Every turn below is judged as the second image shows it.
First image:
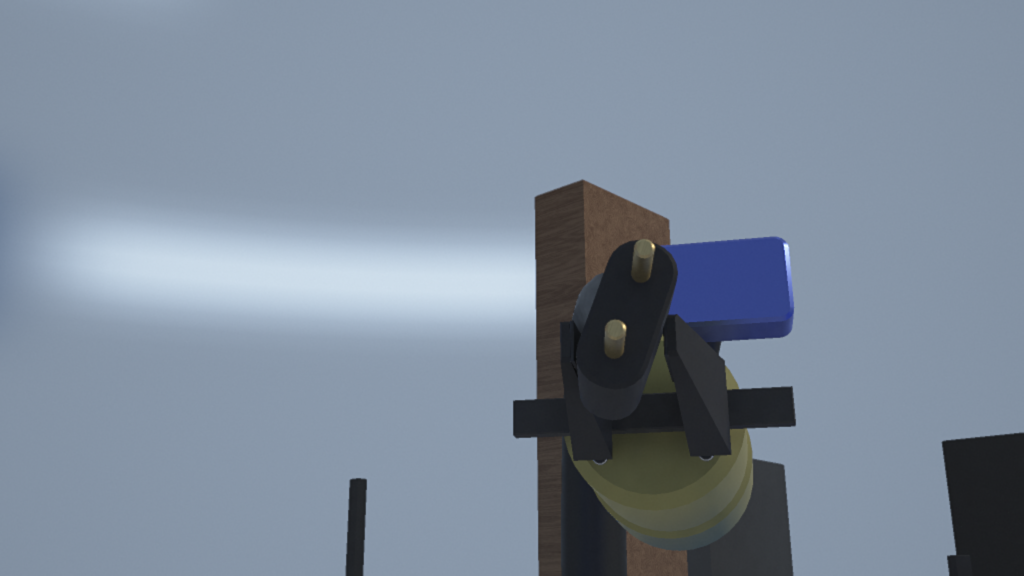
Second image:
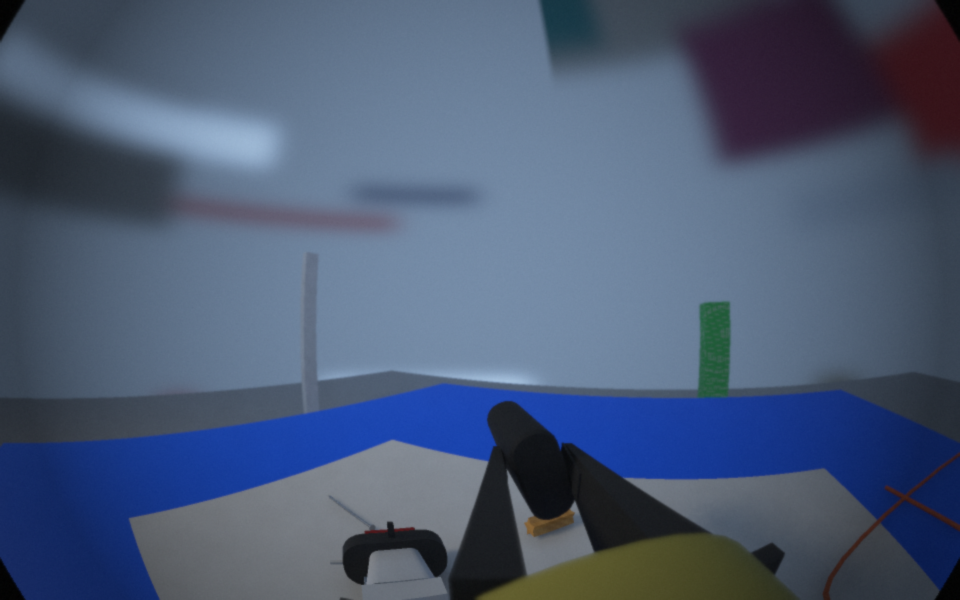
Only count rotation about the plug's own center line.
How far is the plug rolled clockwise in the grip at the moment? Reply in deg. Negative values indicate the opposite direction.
-21

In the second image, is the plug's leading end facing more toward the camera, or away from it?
Away
